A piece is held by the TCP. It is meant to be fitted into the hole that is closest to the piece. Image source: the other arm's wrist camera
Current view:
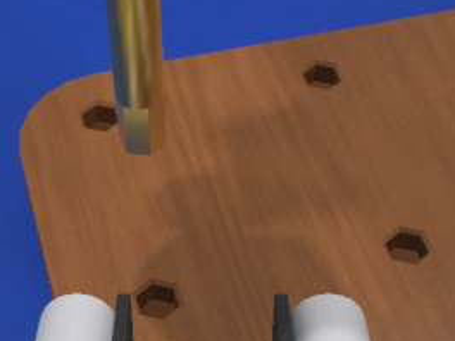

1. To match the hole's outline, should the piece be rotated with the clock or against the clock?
with
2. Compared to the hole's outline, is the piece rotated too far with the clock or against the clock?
against
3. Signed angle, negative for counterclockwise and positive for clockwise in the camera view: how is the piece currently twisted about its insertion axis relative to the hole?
-6°
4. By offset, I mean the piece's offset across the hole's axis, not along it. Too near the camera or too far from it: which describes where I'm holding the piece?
Too far from it.
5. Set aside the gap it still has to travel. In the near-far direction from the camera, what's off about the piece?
It's too far from the camera.
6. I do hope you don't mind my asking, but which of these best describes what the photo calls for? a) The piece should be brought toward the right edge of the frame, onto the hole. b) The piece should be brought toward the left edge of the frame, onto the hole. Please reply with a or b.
a
